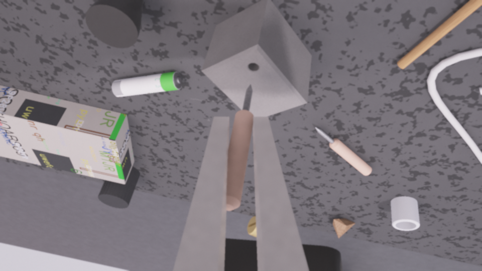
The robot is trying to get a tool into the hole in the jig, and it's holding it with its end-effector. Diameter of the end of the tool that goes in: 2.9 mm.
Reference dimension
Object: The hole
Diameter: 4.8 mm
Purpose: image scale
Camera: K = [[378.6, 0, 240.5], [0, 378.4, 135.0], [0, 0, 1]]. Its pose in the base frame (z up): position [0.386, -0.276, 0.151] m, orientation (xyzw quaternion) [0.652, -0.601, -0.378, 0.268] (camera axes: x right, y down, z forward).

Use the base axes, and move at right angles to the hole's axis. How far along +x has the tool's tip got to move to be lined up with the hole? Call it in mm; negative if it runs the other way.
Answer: 2.6
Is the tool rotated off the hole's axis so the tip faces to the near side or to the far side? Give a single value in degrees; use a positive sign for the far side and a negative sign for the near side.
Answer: 8
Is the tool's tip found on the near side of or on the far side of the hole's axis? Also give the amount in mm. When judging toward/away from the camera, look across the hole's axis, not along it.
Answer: Far side, 2.5 mm
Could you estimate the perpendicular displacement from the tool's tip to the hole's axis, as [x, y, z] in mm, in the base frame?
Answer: [2.6, -0.1, 0.0]
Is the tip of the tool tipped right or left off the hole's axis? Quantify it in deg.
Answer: Left, 1°
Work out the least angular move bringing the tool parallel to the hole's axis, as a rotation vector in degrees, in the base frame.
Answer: [-2, -8, 0]
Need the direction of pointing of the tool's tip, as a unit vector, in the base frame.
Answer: [-0.14, 0.04, -0.99]
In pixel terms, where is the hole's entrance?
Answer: [253, 67]
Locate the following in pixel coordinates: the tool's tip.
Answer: [250, 84]
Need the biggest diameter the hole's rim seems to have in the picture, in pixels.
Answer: 11 px
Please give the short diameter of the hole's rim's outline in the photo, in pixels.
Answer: 8 px
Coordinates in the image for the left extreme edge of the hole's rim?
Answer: [248, 66]
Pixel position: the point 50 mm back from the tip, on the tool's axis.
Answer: [233, 178]
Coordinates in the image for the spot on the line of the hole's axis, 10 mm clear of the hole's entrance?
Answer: [249, 84]
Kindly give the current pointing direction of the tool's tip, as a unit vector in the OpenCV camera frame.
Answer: [0.13, -0.72, 0.69]
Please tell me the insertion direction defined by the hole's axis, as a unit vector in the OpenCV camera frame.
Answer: [0.17, -0.80, 0.57]
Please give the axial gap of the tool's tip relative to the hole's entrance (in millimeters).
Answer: 7.6 mm
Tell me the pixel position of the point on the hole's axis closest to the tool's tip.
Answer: [250, 80]
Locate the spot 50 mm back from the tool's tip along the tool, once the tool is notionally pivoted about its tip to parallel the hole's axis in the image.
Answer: [228, 188]
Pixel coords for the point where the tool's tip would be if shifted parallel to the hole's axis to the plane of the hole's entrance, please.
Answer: [253, 71]
